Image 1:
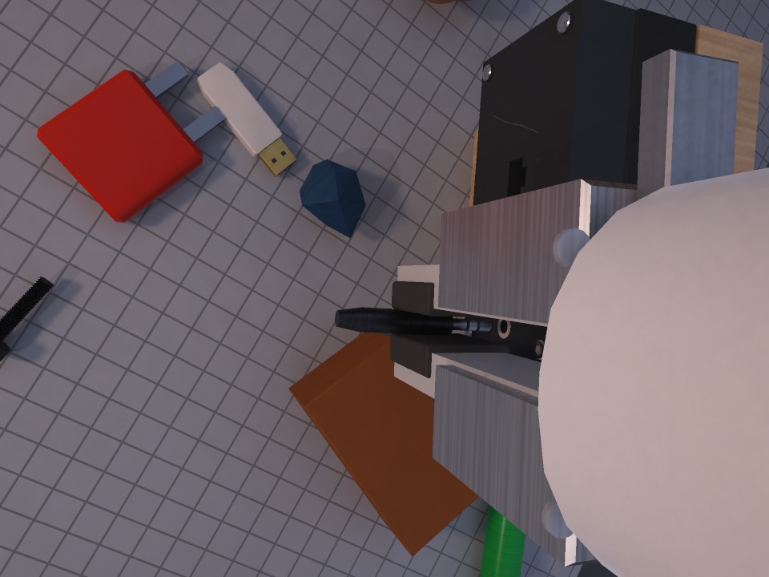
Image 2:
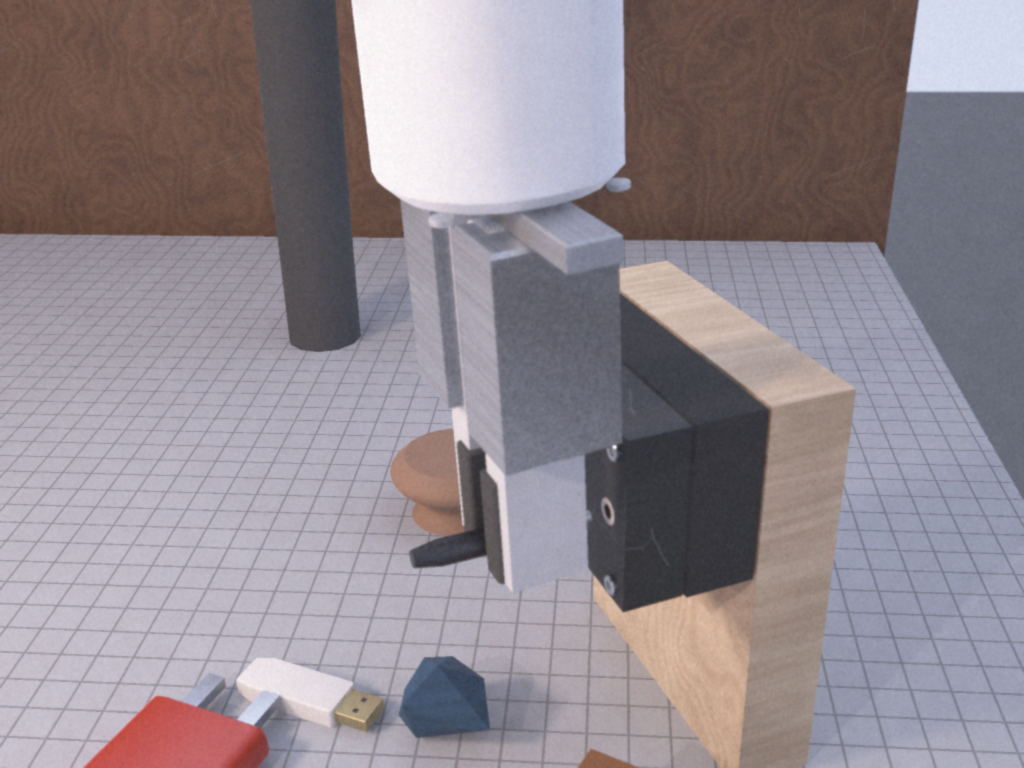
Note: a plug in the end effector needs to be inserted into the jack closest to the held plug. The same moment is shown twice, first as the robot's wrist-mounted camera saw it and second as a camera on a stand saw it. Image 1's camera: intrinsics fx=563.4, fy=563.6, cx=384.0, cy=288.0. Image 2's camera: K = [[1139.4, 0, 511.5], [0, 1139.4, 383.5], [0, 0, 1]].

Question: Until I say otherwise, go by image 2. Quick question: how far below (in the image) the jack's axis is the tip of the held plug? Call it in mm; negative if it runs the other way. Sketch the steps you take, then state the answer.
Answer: Leading end at [590, 515], jack at [607, 511]
Gap along the axis ≈ 5.0 mm
Pushed straight in, it lands at [607, 511]
Its miss has a component of 0.0 px down in the image
Scale that way ≈ 3.9 px/mm
Offset = 0.0 / 3.9 = 0.0 mm
=> 0.0
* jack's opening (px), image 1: [503, 326]
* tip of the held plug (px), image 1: [489, 325]
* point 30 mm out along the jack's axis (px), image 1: [413, 322]
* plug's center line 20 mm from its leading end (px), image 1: [429, 323]
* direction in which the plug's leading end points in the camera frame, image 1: [0.94, 0.07, 0.34]
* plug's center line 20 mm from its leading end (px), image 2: [518, 533]
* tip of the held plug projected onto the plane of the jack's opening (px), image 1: [503, 326]
